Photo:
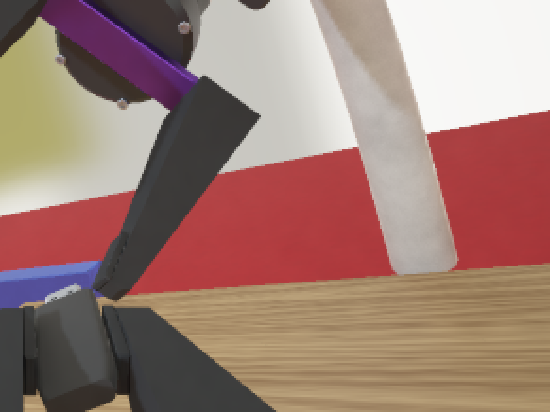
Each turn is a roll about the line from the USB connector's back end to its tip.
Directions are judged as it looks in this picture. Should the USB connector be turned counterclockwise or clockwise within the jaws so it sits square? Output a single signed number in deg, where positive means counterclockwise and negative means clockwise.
-23
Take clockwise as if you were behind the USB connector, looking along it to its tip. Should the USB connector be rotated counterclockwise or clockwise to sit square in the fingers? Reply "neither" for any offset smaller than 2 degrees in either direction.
Clockwise
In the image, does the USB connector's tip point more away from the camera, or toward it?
Away
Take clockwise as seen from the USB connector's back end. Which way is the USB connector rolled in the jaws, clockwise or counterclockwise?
Counterclockwise
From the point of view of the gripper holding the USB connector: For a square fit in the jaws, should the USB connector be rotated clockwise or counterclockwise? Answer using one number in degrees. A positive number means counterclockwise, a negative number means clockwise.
-23
